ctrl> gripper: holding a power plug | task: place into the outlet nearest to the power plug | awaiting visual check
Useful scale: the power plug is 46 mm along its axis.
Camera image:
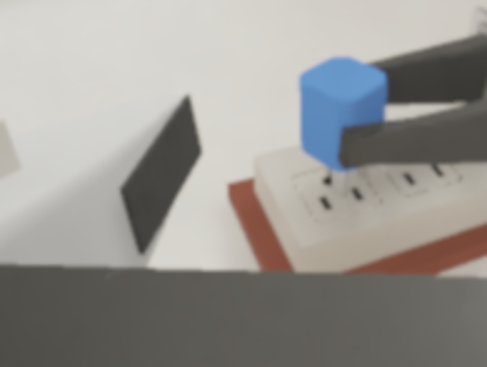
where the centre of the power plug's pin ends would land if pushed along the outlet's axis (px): (341, 188)

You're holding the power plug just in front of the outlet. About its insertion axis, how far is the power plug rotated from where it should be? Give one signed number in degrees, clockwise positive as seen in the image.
-23°
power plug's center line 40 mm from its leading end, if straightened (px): (343, 90)
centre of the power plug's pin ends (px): (341, 179)
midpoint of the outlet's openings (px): (336, 190)

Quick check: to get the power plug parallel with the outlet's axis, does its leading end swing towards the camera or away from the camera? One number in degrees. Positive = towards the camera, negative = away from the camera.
0
